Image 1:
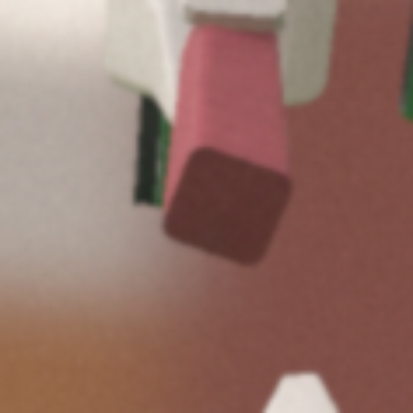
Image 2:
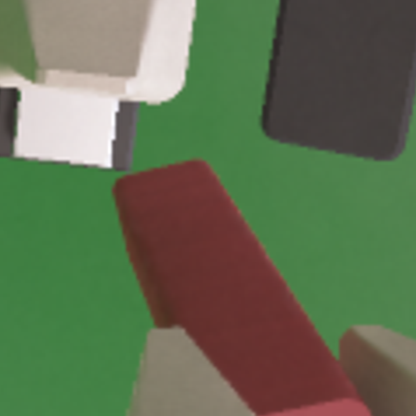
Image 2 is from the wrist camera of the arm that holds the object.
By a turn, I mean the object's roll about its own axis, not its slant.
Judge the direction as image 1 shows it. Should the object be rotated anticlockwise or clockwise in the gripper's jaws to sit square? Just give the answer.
anticlockwise
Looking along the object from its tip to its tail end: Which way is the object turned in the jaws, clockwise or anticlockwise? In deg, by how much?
clockwise, 16°
